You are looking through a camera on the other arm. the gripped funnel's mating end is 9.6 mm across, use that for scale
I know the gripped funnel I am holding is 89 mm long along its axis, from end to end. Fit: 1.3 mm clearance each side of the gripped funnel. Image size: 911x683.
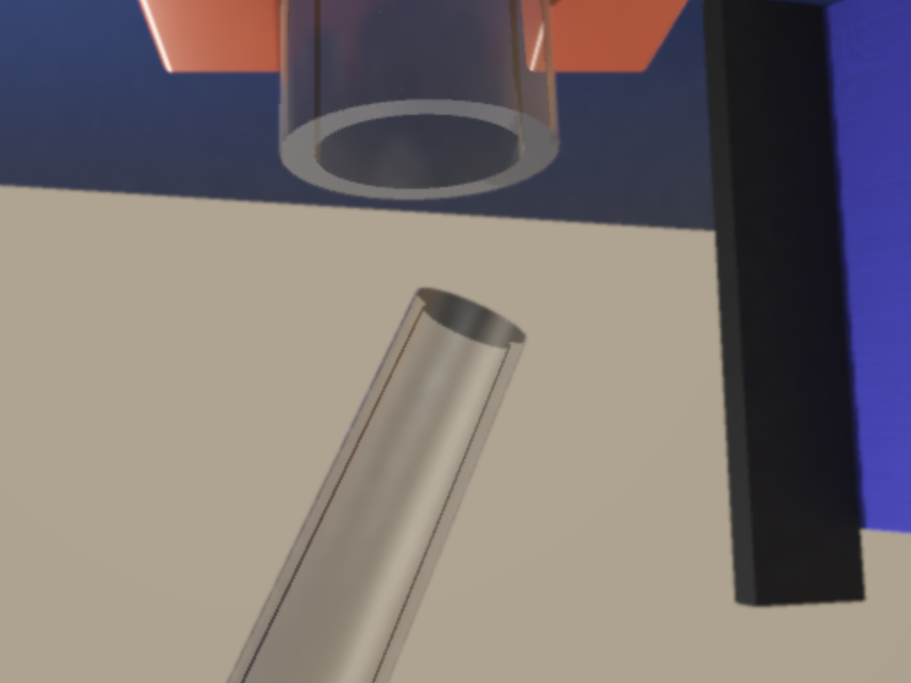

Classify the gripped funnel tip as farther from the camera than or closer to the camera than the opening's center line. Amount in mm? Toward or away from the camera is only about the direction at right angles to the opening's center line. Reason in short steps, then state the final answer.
Tip at [471, 315], opening at [418, 154]
Gap along the axis ≈ 7.1 mm
Pushed straight in, it lands at [466, 210]
Its miss has a component of 58.0 px farther from the camera
Scale that way ≈ 5.38 px/mm
Offset = 58.0 / 5.38 = 10.8 mm
=> farther, 10.8 mm
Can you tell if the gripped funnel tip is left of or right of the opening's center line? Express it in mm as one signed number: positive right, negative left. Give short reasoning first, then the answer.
Tip at [471, 315], opening at [418, 154]
Gap along the axis ≈ 7.1 mm
Pushed straight in, it lands at [466, 210]
Its miss has a component of 45.9 px right
Scale that way ≈ 16.16 px/mm
Offset = 45.9 / 16.16 = 2.8 mm
=> 2.8
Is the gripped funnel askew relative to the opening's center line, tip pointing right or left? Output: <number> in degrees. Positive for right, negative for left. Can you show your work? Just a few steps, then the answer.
Tip at [471, 315]
20 mm back along its center line: [339, 612]
If it were straight, that would be at [484, 645]
The difference has a component of 144.3 px left
At about 16.81 px/mm, that's 144.3 / 16.81 = 8.6 mm
Its tail end leans asin(8.6 / 20) = 25° that way, so its tip points right
=> 25
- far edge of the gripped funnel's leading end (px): [470, 329]
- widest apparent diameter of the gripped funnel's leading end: 121 px
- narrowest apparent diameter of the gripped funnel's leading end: 26 px
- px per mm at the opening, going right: 17.1
